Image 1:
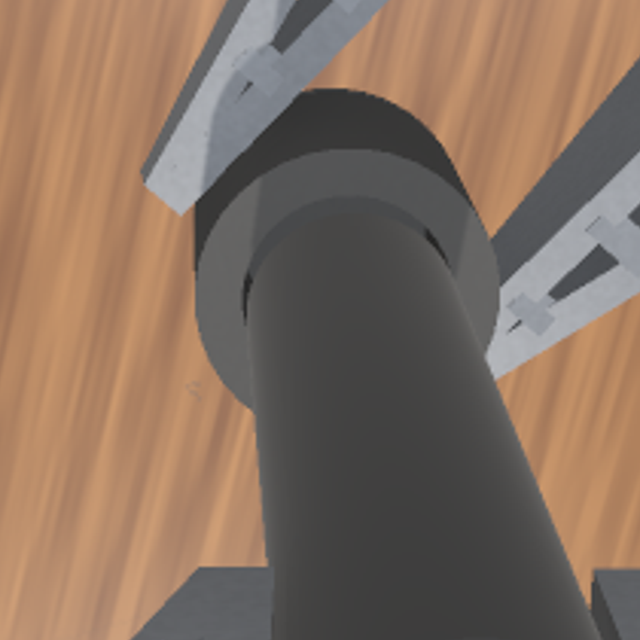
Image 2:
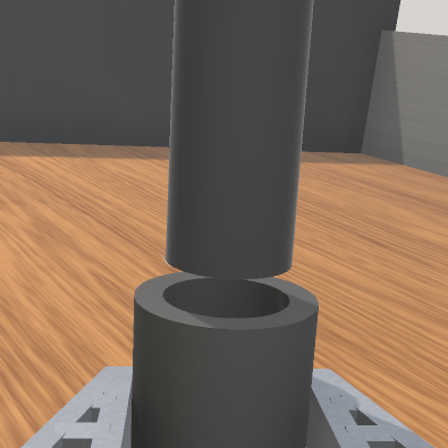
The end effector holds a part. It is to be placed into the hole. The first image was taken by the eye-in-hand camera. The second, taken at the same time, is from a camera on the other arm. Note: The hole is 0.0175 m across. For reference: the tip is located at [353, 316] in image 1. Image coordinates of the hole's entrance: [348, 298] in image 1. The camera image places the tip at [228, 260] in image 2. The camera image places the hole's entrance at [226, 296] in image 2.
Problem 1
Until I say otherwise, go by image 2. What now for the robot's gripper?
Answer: It's lined up and straight, so guide it straight in.
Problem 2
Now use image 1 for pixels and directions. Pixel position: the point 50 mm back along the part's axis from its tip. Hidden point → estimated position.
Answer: [415, 573]
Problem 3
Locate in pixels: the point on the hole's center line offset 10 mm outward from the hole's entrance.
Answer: [357, 335]
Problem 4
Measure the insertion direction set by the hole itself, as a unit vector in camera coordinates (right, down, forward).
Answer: [-0.11, -0.31, 0.95]
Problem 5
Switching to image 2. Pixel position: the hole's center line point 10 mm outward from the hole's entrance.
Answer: [230, 225]
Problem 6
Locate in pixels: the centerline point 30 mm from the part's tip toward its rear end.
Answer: [242, 30]
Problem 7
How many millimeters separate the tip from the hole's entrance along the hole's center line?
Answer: 5.2 mm
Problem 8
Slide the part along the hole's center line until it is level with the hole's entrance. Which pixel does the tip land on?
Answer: [226, 296]
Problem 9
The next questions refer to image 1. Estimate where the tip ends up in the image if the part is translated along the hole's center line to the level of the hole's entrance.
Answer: [348, 297]
